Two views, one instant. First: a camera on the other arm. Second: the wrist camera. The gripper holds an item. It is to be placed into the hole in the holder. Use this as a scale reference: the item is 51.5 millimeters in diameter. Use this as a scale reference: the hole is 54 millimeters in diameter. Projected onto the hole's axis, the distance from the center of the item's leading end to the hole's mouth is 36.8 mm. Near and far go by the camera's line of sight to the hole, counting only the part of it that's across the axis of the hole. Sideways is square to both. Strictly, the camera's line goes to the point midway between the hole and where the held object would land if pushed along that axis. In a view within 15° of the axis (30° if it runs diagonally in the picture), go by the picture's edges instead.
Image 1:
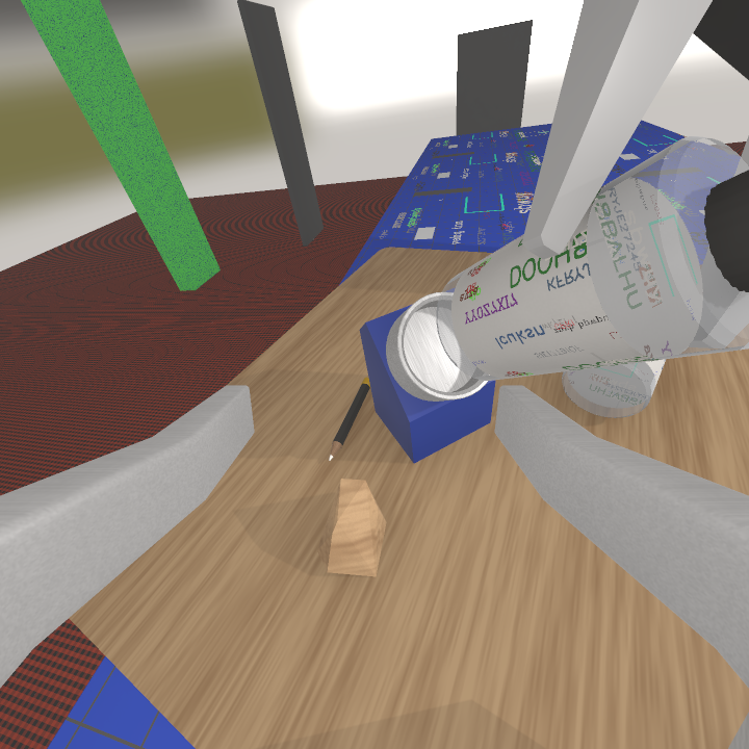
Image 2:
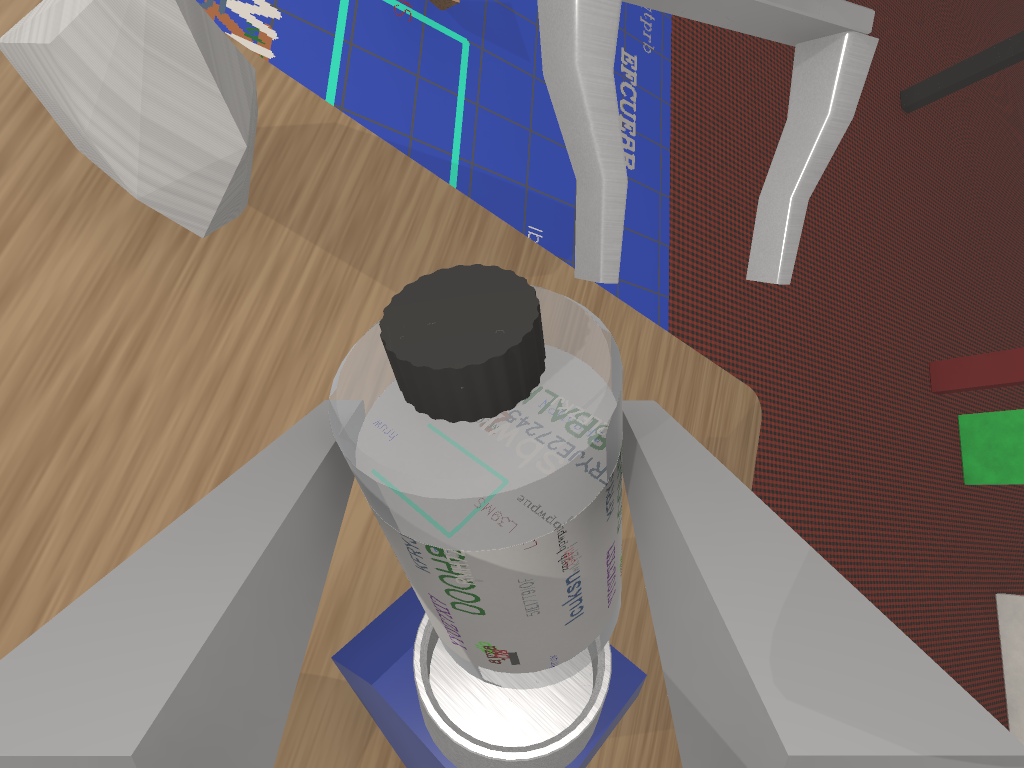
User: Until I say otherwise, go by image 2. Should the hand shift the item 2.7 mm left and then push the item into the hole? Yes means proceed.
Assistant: No. Swing the item's back end 8.2° right and 3.6° farther from the camera, pivoting on its leading end. Then make that move, and push it straight in.
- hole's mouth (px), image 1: (450, 344)
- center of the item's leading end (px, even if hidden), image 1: (481, 325)
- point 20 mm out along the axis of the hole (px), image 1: (467, 336)
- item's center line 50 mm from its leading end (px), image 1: (583, 290)
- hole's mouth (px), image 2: (512, 649)
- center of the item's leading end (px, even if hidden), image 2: (525, 591)
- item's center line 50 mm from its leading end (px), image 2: (500, 487)
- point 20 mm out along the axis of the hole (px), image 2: (514, 619)
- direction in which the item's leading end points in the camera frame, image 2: [0.12, 0.69, 0.72]
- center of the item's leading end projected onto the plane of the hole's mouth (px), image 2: (521, 650)
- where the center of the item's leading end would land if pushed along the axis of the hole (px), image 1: (446, 342)

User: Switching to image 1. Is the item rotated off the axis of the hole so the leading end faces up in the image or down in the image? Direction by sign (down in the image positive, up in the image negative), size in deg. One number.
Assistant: -4.3
